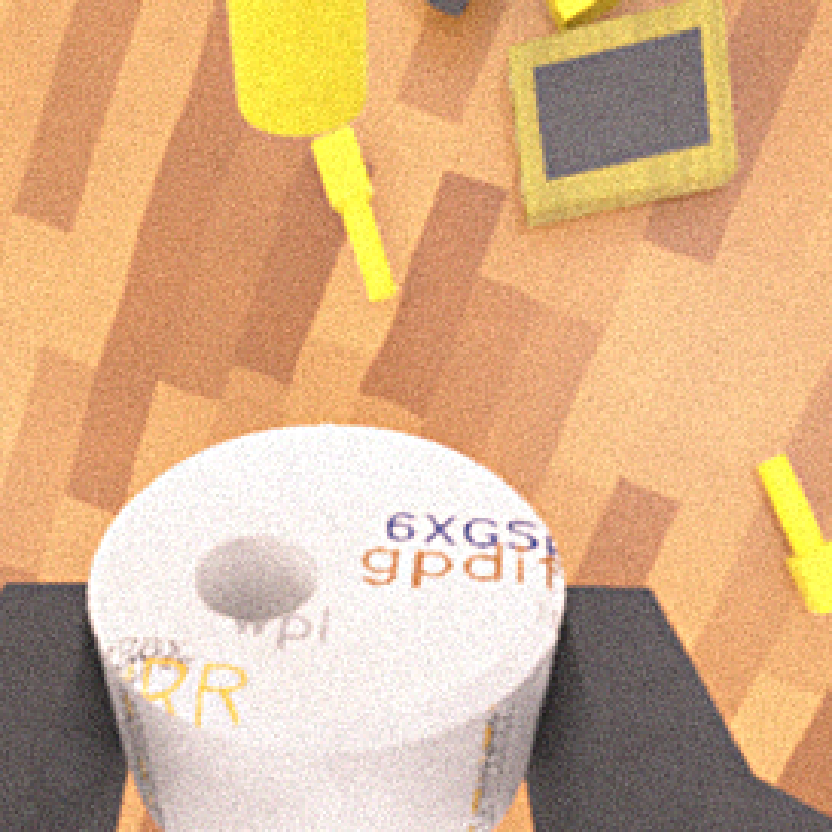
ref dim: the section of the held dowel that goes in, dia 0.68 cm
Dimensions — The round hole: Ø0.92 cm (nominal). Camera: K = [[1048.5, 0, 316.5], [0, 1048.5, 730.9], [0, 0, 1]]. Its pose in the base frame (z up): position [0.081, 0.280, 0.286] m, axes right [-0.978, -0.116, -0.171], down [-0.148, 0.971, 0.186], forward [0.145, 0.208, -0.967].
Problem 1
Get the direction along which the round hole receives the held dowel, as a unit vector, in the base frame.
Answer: [0.00, 0.78, -0.63]
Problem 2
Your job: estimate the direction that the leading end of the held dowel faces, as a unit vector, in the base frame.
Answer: [0.01, 0.64, -0.76]
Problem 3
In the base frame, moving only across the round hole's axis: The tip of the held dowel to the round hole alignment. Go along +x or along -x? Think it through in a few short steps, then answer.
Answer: Move right ≈ -4.2 mm, along [-0.97, -0.16, -0.20]
Move to the far side ≈ -4.3 mm, along [0.26, -0.61, -0.75]
x: -4.2 × -0.97 + -4.3 × 0.26 = 3.0 mm
Final answer: +x
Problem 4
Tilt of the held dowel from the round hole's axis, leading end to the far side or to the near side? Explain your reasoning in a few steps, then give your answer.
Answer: If it were straight, the held dowel would be seen about 71° from end-on
It's seen about 60° from end-on
Its tail end leans 71 - 60 = 11° to the near side, so its leading end points to the far side
Final answer: Far side
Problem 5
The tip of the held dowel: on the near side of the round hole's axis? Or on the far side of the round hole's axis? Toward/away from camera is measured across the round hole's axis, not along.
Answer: Far side
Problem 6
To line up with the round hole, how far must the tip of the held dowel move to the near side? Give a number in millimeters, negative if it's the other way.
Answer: +4.3
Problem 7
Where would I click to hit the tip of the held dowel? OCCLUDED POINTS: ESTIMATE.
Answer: (302, 97)
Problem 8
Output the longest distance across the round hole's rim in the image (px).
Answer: 128
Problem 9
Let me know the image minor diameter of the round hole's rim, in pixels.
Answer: 86
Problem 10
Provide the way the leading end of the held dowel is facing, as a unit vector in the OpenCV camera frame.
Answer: [0.04, 0.48, 0.88]
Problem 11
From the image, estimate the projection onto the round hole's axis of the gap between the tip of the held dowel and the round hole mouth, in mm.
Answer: 29.2
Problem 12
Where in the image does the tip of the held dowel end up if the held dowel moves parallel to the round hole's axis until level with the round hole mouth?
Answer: (313, 533)
